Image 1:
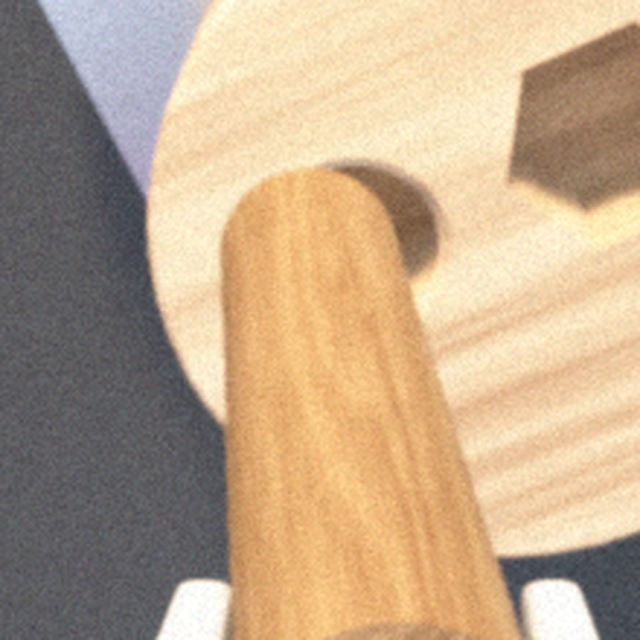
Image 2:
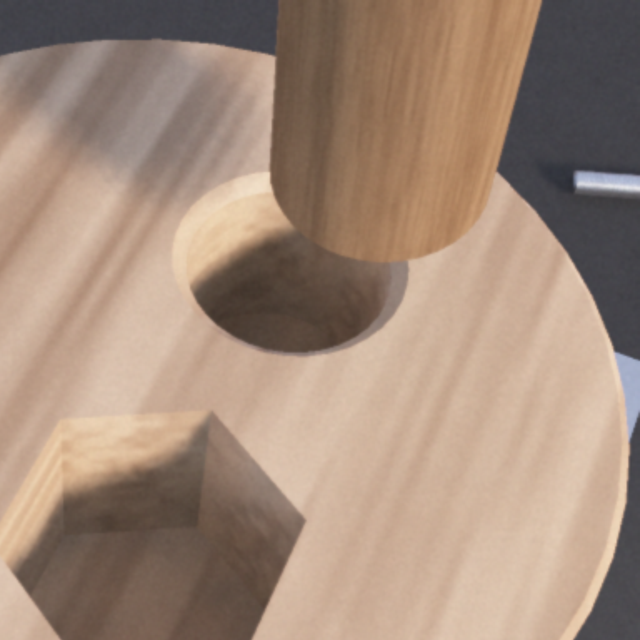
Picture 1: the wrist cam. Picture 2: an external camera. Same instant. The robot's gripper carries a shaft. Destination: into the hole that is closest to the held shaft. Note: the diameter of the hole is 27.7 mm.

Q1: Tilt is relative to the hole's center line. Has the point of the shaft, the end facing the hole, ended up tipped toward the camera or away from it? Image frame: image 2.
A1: Away from it
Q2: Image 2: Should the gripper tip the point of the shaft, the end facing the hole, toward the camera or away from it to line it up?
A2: Toward the camera
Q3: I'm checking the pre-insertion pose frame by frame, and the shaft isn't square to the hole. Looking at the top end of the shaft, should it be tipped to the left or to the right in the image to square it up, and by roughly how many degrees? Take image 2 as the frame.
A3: To the right, about 3°
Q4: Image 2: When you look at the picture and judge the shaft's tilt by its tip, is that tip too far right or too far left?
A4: The tip is too far right.
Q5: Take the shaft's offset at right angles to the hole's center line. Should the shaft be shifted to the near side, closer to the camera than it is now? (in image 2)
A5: Yes
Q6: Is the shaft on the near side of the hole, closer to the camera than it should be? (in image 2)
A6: No
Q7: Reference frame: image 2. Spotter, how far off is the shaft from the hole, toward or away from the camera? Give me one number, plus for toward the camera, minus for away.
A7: -2.5 mm
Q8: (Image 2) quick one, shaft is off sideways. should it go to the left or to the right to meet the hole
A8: to the left
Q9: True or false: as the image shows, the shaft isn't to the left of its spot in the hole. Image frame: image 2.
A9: True
